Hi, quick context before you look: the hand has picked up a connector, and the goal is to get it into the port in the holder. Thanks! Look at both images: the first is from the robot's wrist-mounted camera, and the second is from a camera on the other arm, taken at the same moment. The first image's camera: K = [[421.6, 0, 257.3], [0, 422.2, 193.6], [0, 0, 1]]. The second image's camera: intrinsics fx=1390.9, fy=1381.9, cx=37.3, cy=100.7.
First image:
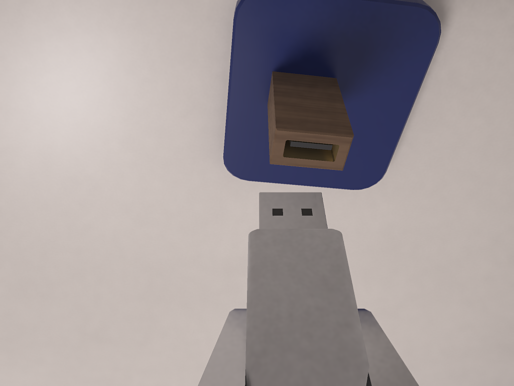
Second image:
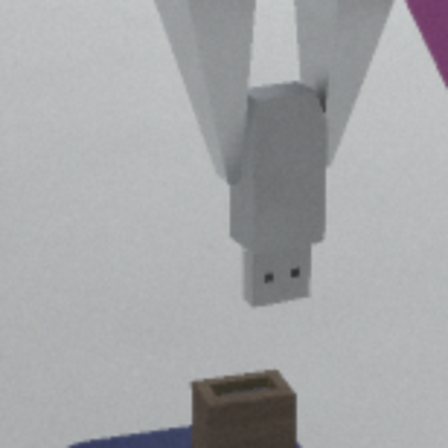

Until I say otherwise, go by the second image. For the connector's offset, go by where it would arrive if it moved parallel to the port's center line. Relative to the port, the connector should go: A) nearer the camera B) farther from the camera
A
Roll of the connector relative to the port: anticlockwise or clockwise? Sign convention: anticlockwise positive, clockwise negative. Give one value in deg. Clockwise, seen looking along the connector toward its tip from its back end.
+6.6
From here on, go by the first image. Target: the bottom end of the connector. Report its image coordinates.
[289, 200]
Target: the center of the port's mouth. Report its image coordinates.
[310, 151]
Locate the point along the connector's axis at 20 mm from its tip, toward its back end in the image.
[297, 285]
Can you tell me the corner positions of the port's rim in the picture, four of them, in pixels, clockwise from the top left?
[285, 139], [339, 144], [334, 161], [282, 157]
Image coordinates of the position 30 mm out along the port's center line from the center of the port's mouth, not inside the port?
[327, 251]
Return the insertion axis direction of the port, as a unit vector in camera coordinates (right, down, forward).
[0.00, -0.66, 0.75]
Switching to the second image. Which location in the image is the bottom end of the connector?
[276, 298]
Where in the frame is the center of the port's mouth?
[243, 386]
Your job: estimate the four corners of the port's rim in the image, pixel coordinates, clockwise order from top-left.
[208, 384], [269, 376], [278, 388], [216, 397]
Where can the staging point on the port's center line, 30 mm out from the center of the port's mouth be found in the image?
[243, 242]
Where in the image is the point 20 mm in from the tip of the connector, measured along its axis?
[277, 199]
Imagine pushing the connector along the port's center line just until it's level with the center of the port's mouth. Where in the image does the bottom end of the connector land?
[275, 384]
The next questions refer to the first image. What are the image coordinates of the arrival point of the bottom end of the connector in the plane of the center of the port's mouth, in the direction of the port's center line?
[285, 145]
